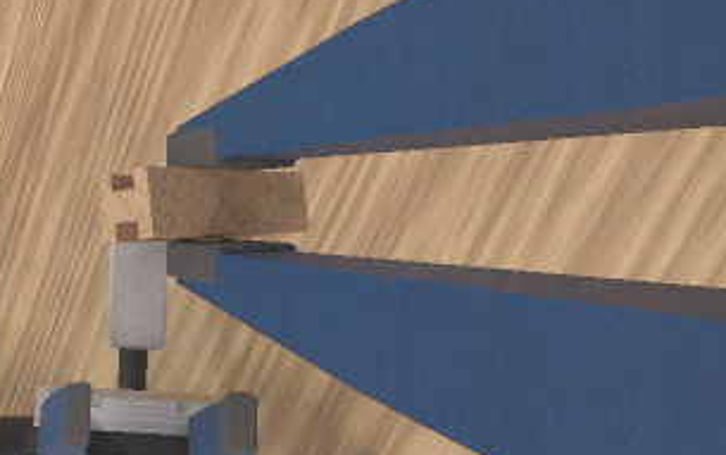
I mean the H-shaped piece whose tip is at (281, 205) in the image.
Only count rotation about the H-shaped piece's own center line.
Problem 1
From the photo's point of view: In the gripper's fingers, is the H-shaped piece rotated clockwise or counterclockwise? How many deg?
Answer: counterclockwise, 8°

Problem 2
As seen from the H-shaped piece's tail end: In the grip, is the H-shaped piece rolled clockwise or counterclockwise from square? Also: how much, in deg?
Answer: counterclockwise, 8°
